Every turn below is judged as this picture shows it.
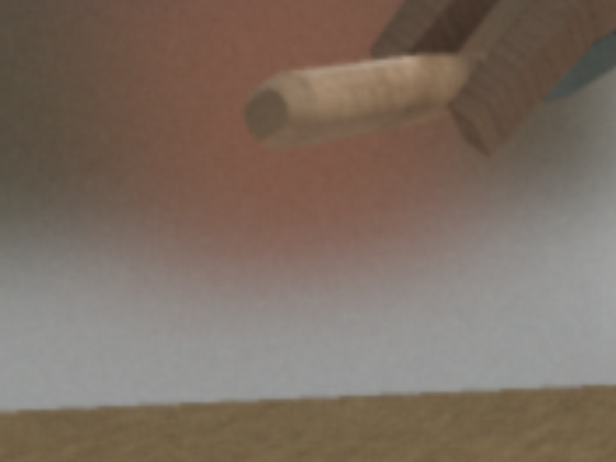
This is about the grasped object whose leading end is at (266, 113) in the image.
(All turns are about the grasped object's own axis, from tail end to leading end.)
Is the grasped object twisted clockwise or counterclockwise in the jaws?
Clockwise
